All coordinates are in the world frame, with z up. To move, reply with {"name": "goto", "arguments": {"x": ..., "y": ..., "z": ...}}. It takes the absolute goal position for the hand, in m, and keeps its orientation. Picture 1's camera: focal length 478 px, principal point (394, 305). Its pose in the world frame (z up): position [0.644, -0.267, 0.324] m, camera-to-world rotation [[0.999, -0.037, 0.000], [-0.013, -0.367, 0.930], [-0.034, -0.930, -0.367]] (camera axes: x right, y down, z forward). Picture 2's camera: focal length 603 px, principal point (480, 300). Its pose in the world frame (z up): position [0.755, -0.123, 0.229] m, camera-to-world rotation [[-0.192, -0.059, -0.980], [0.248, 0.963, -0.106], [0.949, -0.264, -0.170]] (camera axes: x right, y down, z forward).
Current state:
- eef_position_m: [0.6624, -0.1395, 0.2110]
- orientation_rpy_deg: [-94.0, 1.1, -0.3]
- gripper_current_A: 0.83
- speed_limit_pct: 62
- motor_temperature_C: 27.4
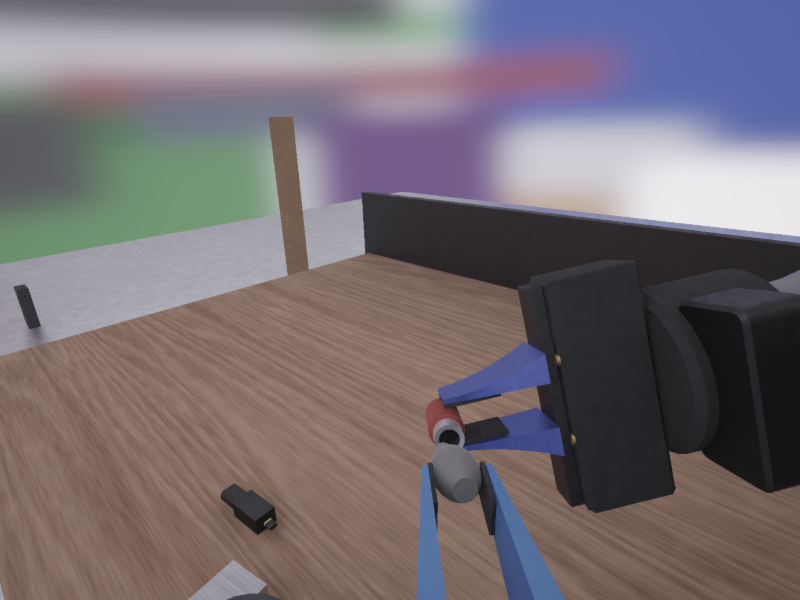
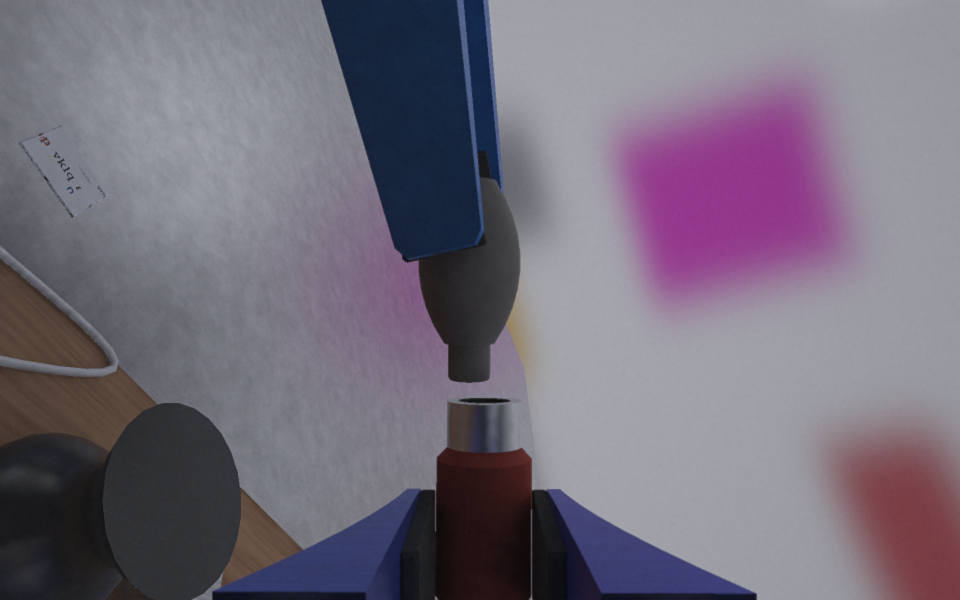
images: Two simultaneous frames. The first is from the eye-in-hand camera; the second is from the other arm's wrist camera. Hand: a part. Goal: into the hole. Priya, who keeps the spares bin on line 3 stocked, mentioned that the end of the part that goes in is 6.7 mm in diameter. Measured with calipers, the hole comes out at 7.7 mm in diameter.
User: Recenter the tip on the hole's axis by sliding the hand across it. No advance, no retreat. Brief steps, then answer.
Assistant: Now at [0.6624, -0.1395, 0.2110]
Move by [0.0030, 0.0008, 0.0030]
x: 0.6624 + 0.0030 = 0.6654
y: -0.1395 + 0.0008 = -0.1387
z: 0.2110 + 0.0030 = 0.2140
Final answer: {"name": "goto", "arguments": {"x": 0.6654, "y": -0.1387, "z": 0.2140}}
